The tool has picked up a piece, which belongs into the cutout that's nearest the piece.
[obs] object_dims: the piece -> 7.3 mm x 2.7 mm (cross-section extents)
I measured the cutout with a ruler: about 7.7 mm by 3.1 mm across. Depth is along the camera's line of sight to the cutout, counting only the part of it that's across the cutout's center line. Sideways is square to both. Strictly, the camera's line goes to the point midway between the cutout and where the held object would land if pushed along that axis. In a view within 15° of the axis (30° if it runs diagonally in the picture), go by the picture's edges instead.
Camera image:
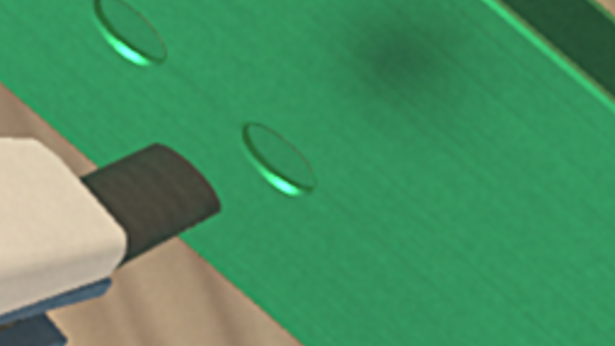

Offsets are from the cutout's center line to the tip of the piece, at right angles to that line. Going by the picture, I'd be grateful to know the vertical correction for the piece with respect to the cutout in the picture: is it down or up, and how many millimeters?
Down, 2.2 mm
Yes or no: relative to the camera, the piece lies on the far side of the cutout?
No
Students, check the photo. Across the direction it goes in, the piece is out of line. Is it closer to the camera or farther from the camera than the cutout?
Closer
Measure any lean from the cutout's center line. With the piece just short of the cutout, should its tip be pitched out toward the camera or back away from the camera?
Back away from the camera
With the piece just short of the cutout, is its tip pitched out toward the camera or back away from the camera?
Out toward the camera
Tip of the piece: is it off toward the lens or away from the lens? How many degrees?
Toward the lens, 8°
